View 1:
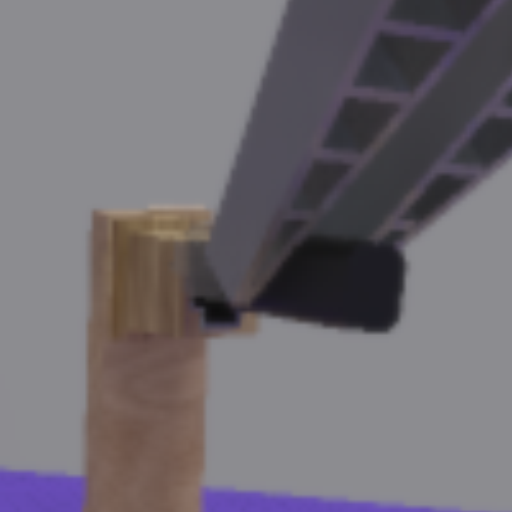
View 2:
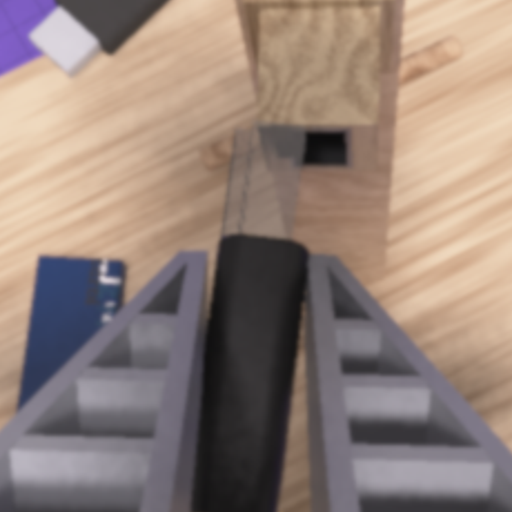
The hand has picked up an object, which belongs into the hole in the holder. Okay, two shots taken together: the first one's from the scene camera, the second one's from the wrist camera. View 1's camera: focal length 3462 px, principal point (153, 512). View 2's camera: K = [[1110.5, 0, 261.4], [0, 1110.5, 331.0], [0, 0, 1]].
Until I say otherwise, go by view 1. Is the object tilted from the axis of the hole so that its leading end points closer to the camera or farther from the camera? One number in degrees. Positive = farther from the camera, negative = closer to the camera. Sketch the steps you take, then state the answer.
If it were straight, the object would be seen about 38° from end-on
It's seen about 33° from end-on
Its back end leans 38 - 33 = 5° closer to the camera, so its leading end points farther from the camera
So: 5

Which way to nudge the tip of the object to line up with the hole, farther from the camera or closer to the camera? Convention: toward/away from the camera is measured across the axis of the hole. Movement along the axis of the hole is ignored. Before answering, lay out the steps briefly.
View 1: leading end at (201, 259), hole at (222, 288)
View 2: leading end at (278, 139), hole at (319, 148)
Let g be the gap along the axis, d the offset away from view 1's camera, and s the offset downward in view 1
s ≈ -4.1 mm
In view 1 it looks -4.1 mm out along the axis: 0.63 g + 0.78 d = -4.1
In view 2 it looks -1.1 mm out along the axis: 0.93 g + 0.04 d + 0.38 s = -1.1
Solving: g = 0.7 mm, d = -5.9 mm
So: farther

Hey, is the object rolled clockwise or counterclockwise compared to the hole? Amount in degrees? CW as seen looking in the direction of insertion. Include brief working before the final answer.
Across its leading end, its midline runs from (197, 294) to (205, 223)
Matched to the hole, that would run from (200, 295) to (202, 223)
So it's rolled about 6° clockwise
So: 6° clockwise

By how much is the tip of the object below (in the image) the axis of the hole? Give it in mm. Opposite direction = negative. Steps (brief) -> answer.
Leading end at (201, 259), hole at (222, 288)
Gap along the axis ≈ 0.7 mm
Pushed straight in, it lands at (198, 258)
Its miss has a component of 25.5 px up in the image
Scale that way ≈ 6.18 px/mm
Offset = 25.5 / 6.18 = 4.1 mm
So: -4.1
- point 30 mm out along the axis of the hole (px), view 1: (341, 306)
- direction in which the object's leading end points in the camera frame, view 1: [-0.52, -0.15, 0.84]
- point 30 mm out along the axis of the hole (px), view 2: (316, 372)
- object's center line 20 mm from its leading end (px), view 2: (259, 289)
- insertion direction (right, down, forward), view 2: [0.03, -0.97, 0.22]
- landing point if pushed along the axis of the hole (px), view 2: (278, 134)
